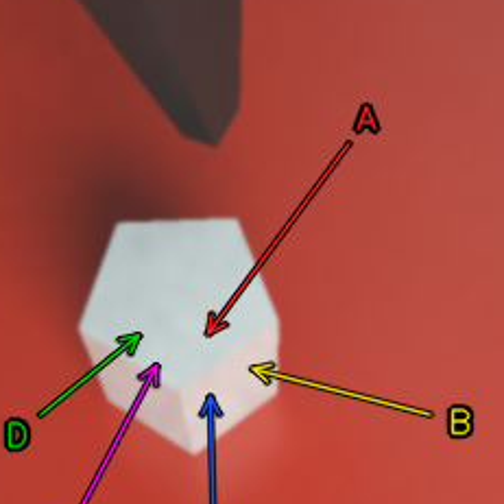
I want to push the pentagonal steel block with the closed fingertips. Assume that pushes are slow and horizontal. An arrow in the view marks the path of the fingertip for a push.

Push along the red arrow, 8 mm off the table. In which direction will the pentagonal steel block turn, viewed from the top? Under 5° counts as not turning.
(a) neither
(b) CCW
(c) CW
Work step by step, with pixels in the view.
The push goes from [349, 143] to [208, 333].
In the view, it goes mostly down.
The center of mass is at [185, 335]. Projected to the push's height, it's at [190, 357].
The push's line passes through the center of mass.
Pushing down, through the center of mass, slides it with almost no turn.
Answer: a
